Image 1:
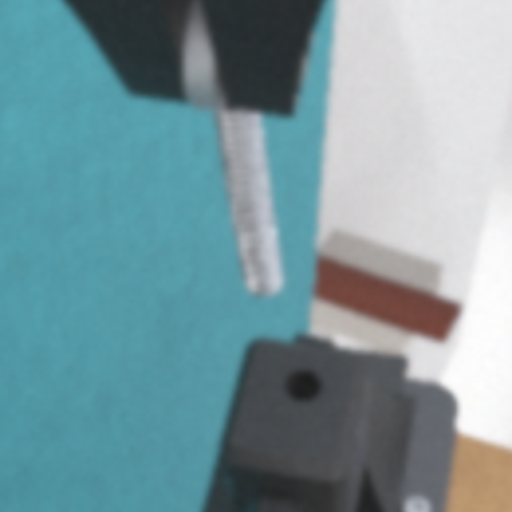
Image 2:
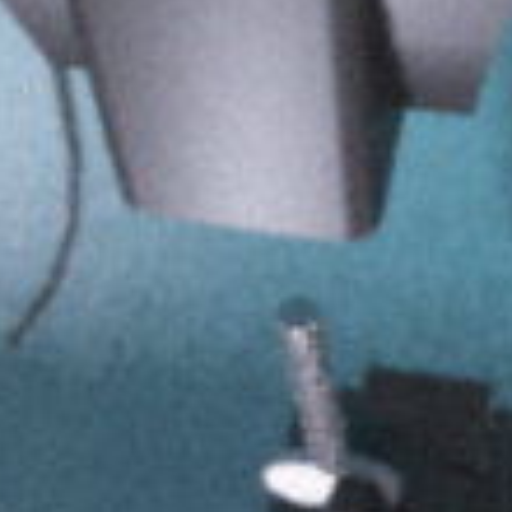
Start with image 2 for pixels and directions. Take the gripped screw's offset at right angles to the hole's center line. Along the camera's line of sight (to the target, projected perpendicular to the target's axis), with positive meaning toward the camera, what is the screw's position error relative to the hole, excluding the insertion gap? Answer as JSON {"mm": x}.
{"mm": -2.2}
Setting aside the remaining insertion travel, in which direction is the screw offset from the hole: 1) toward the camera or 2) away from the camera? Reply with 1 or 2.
2
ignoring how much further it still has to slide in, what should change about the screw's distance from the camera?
make it closer
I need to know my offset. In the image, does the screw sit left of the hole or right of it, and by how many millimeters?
Right of it, 2.6 mm
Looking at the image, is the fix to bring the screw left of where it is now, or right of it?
The fix is to bring it left.
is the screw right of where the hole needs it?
yes
